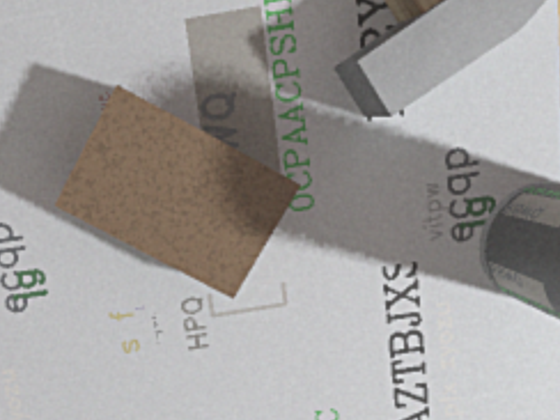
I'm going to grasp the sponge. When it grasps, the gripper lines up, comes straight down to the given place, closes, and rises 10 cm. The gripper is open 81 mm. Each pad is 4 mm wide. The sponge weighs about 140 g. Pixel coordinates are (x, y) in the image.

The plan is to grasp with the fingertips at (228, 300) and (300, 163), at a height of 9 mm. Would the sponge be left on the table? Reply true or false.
true
